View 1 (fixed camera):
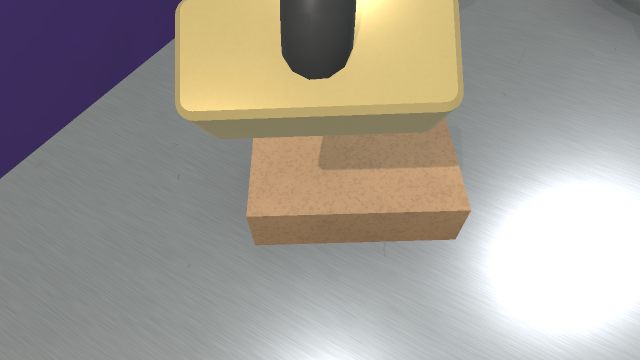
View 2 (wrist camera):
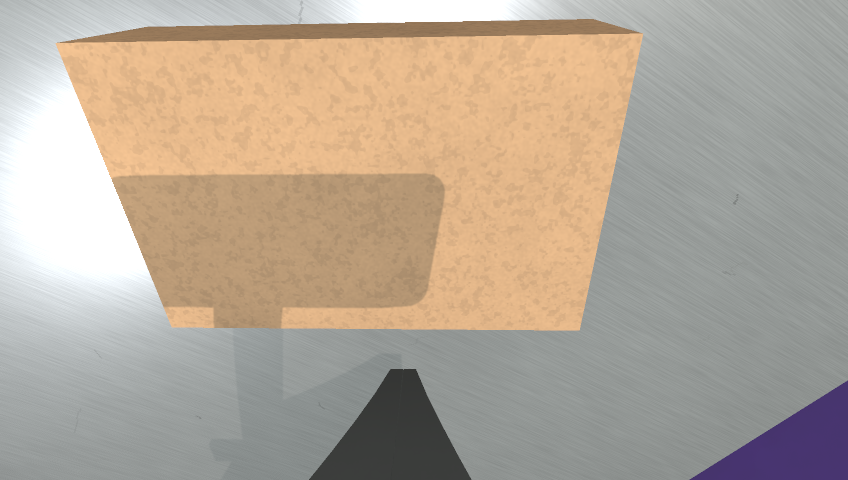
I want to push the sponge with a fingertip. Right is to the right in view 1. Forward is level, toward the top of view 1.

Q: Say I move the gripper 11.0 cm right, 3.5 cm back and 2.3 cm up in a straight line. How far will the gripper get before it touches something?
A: All the way
